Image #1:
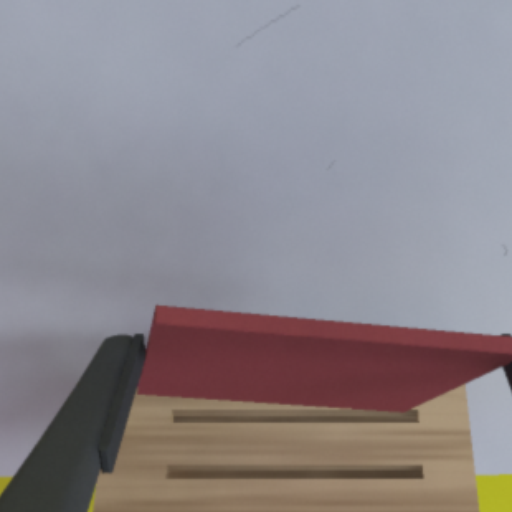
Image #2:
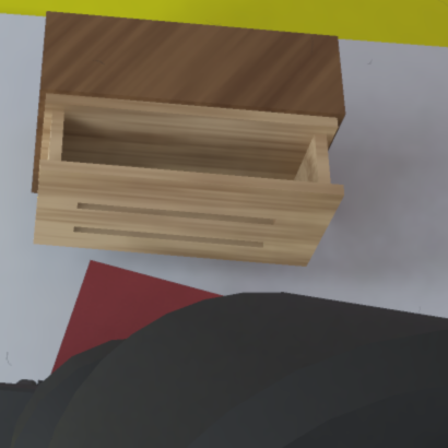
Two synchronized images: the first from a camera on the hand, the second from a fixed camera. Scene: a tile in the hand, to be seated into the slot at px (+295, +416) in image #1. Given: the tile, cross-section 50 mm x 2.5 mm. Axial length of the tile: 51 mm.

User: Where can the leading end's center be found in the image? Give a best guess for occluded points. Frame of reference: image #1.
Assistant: (274, 397)
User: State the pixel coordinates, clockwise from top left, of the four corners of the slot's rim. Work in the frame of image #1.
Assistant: (171, 409), (418, 409), (419, 422), (170, 422)
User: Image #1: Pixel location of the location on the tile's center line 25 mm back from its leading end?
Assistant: (305, 370)
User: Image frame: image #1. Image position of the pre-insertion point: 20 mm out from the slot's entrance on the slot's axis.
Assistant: (294, 371)
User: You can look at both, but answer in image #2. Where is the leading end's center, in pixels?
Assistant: (185, 288)
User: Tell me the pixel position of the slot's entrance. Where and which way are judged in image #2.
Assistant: (169, 237)
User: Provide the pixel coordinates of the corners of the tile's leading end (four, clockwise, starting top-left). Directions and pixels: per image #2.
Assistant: (90, 259), (284, 311), (282, 317), (89, 265)
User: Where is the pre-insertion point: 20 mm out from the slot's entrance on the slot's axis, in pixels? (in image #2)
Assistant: (168, 305)
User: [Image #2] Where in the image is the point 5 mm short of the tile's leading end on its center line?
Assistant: (182, 302)
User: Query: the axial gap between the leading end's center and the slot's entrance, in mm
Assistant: 16.6
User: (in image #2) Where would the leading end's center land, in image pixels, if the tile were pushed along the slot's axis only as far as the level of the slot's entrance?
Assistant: (185, 231)
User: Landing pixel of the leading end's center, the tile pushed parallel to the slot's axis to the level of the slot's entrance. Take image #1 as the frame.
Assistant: (276, 433)
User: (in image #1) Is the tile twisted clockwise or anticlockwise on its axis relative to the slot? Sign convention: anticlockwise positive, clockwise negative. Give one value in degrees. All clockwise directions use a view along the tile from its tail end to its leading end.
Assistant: 0
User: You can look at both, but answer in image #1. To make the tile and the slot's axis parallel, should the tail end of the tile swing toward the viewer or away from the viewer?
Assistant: away
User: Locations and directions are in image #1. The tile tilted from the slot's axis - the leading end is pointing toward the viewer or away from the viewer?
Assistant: away
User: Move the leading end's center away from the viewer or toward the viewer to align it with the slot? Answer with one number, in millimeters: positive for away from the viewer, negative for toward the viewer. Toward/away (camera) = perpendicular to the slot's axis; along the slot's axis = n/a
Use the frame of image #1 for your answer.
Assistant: +3.5
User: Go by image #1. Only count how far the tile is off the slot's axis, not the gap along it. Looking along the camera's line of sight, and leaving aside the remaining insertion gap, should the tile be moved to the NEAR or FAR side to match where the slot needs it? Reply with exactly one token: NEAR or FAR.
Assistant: FAR
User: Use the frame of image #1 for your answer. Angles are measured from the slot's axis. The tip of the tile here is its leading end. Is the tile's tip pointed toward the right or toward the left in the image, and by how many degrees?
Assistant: Toward the left, 12°
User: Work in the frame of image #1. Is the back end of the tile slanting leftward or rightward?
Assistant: It slants rightward.
